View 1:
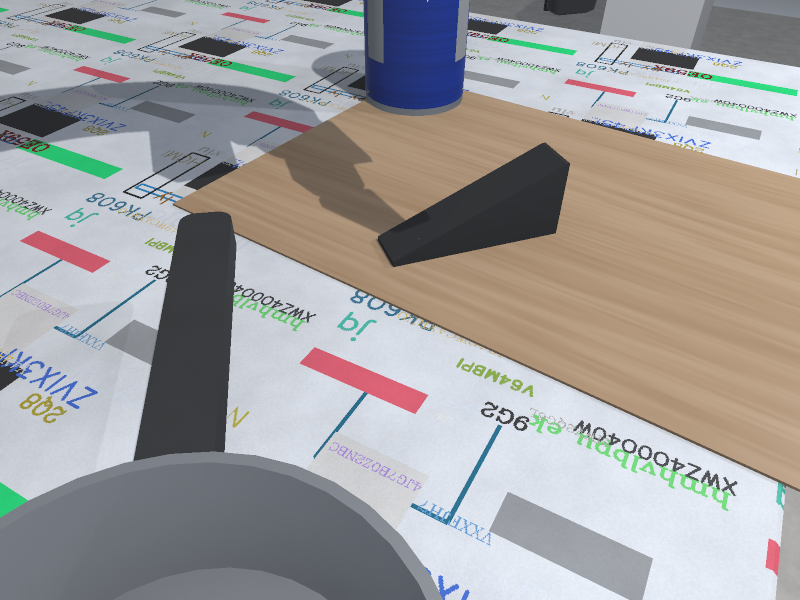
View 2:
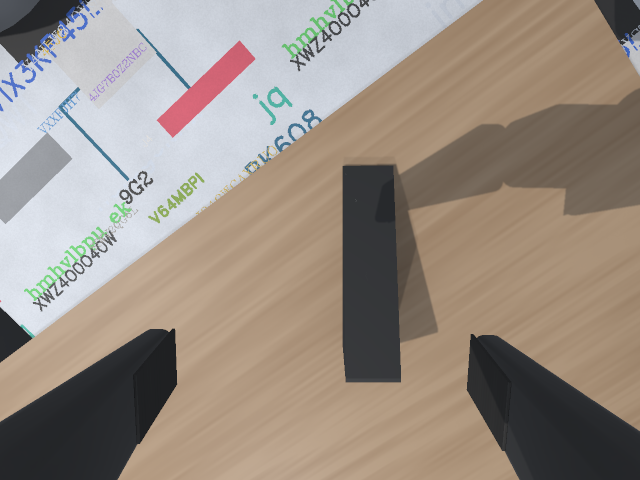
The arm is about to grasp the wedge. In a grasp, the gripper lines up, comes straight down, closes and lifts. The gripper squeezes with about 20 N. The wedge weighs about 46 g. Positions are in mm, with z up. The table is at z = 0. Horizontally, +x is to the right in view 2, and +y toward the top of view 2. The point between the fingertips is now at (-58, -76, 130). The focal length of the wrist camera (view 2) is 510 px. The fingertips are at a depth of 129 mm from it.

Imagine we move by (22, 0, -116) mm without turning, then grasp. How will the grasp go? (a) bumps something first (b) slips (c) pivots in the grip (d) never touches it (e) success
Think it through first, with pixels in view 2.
Open fingertips: (291, 259) and (447, 261)
Their height above the table: 14 mm
Way in: clear.
The fingers overlap it by 11 mm from their tips.
Width at the pads: 24 mm
Once gripped, the pads press on it head-on.
Weight: about 46 g
Center of mass: (368, 292), 15 mm horizontally from the middle of where it's gripped
The pads can hold that.
Answer: e

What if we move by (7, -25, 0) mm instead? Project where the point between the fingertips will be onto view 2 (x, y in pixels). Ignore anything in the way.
(349, 450)
